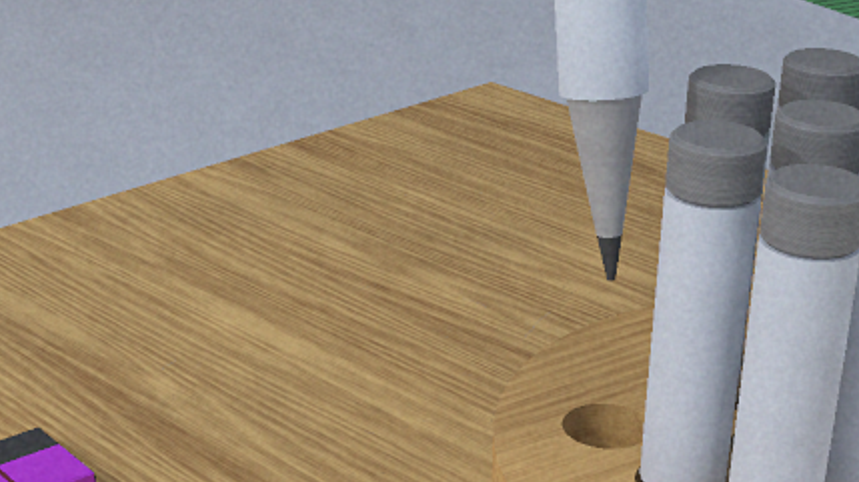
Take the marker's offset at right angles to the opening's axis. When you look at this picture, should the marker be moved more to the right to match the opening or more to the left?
right
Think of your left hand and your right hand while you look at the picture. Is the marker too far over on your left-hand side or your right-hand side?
It's too far over on the left-hand side.
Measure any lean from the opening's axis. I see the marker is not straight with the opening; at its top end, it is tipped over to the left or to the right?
It is tipped to the left.
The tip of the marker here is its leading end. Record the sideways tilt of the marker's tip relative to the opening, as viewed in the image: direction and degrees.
Right, 6°
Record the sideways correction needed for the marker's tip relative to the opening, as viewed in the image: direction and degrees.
Left, 6°
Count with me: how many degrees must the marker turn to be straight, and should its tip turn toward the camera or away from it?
7 degrees, away from the camera.
